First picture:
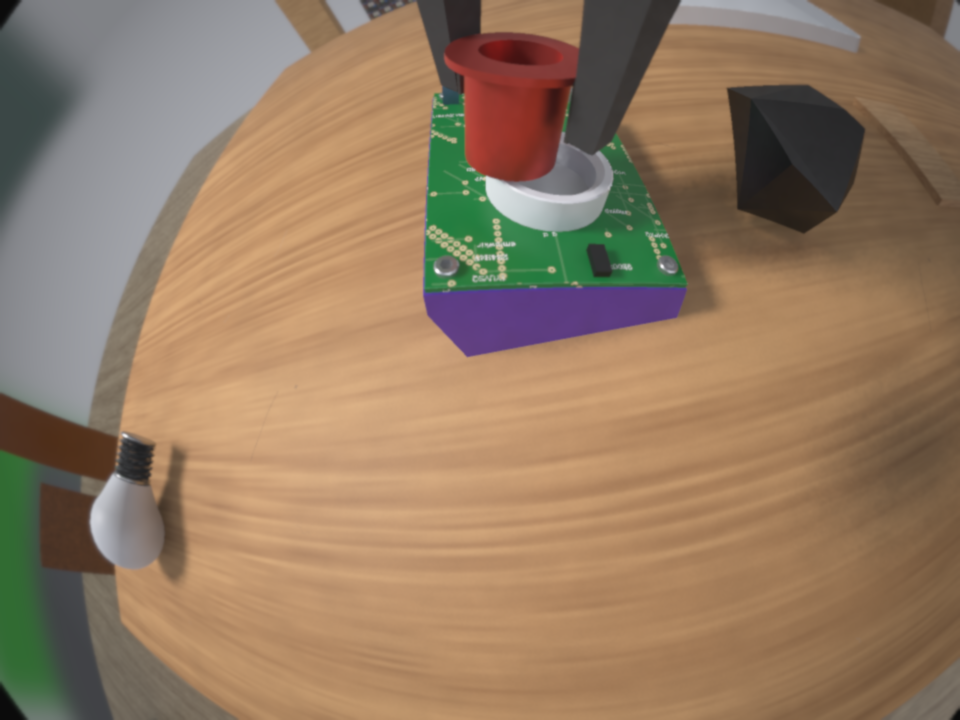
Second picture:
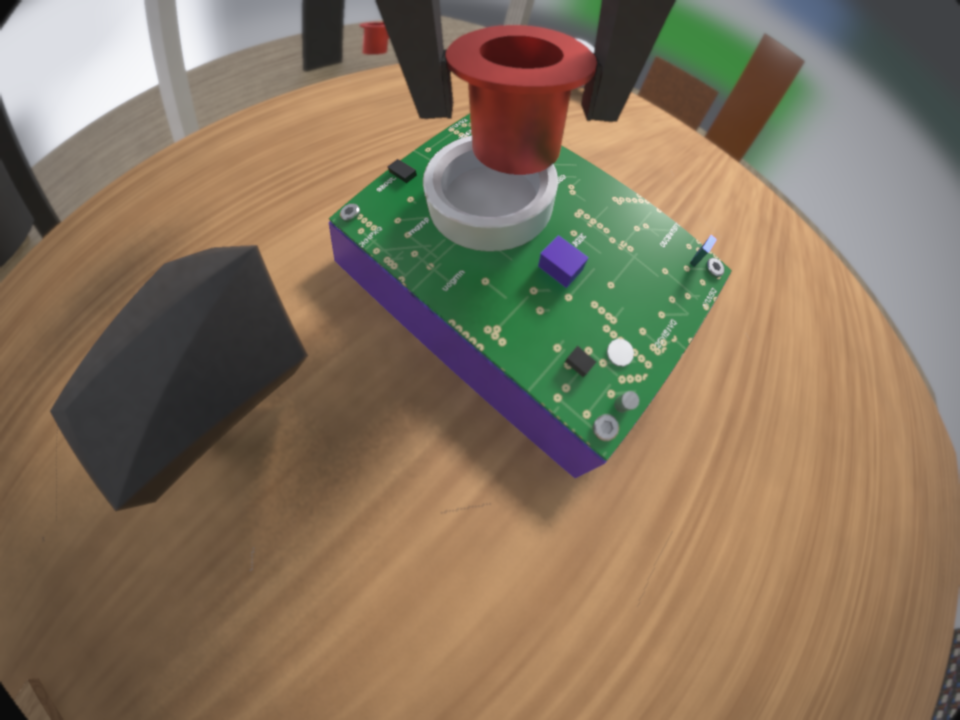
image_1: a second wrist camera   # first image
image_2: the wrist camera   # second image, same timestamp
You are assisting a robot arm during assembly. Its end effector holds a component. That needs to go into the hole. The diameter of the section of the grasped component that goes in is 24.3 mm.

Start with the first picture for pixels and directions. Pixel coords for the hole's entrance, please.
[551, 160]
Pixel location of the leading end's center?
[510, 154]
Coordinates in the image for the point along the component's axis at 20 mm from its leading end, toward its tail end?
[517, 89]
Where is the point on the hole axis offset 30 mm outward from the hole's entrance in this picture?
[570, 64]
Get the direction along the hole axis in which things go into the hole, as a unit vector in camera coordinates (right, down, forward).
[-0.04, 0.39, 0.92]
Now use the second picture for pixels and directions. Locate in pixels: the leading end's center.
[516, 145]
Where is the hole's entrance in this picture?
[490, 174]
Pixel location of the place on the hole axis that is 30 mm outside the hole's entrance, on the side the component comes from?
[488, 79]
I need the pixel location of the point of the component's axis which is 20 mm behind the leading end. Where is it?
[519, 86]
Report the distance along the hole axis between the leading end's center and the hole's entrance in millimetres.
2.4 mm
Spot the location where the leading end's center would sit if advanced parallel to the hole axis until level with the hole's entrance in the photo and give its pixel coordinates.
[515, 151]
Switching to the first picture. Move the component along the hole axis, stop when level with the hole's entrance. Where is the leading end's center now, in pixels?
[510, 161]
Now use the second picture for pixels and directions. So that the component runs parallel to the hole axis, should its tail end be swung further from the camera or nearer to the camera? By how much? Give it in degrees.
0°
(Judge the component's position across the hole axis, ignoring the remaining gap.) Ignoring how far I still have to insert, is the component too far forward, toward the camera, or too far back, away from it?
It's too far back.
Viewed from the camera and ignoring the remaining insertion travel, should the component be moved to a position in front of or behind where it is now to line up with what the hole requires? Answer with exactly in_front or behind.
in_front
